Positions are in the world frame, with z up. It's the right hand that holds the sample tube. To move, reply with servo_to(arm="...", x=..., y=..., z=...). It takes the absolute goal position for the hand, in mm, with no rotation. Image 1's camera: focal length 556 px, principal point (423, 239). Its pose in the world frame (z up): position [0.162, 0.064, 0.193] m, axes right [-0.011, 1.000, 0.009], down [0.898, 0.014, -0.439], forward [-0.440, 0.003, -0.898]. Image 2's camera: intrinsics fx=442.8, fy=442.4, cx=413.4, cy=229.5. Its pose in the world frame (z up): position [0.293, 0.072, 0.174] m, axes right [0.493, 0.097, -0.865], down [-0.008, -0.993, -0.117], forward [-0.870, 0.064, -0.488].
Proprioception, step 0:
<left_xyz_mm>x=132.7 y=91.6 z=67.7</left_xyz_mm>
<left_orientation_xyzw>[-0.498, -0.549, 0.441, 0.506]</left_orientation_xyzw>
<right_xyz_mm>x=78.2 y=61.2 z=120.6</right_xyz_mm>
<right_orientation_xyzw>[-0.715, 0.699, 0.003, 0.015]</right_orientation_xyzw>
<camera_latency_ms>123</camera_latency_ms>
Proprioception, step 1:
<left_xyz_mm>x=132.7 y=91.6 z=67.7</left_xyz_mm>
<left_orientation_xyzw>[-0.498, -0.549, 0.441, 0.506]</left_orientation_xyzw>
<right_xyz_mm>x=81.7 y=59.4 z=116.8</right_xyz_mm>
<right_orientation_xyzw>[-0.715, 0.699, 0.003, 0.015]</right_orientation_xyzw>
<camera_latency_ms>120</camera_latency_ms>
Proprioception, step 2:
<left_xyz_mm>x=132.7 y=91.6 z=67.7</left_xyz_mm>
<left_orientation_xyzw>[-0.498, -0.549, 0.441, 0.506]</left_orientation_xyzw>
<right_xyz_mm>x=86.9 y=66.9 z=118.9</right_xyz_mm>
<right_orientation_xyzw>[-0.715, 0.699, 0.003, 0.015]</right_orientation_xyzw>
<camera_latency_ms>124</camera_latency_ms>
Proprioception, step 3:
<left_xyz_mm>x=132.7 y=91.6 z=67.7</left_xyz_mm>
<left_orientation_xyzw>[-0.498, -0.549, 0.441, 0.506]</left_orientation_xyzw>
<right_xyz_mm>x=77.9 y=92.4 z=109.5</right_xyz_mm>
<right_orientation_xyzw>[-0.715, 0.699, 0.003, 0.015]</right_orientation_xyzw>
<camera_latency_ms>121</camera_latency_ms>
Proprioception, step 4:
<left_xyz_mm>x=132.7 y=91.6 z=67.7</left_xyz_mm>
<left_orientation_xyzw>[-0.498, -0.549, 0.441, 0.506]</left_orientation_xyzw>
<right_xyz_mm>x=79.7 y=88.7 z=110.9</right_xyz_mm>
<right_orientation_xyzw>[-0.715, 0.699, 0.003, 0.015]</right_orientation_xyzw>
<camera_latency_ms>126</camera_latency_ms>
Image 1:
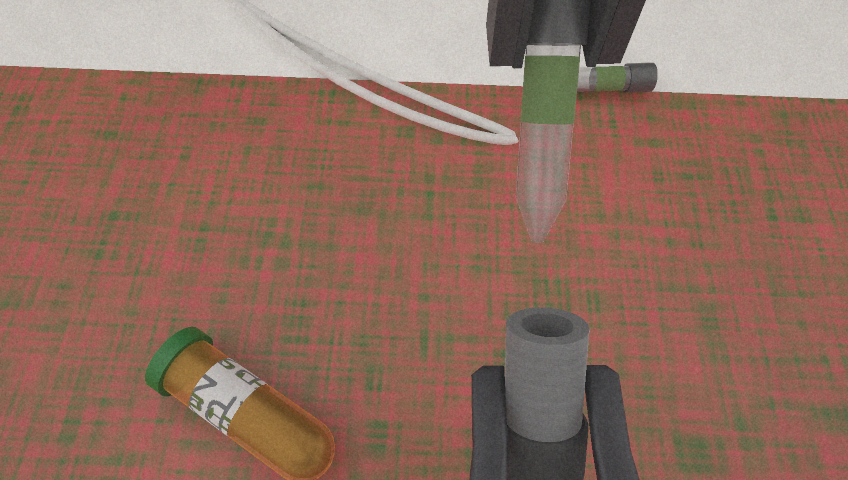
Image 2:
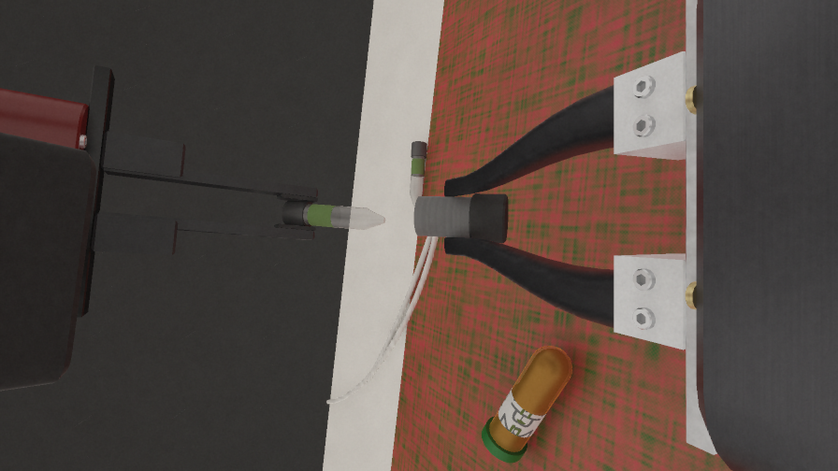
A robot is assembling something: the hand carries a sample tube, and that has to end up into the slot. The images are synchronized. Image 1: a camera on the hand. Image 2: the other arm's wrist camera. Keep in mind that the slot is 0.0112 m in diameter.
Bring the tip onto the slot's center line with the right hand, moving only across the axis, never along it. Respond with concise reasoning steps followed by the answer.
Now at x=79.7 y=88.7 z=110.9
Move by x=2.9 y=2.1 z=3.0
x: 79.7 + 2.9 = 82.6
y: 88.7 + 2.1 = 90.8
z: 110.9 + 3.0 = 113.9
Final answer: servo_to(arm="right", x=82.6, y=90.8, z=113.9)

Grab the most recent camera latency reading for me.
126 ms
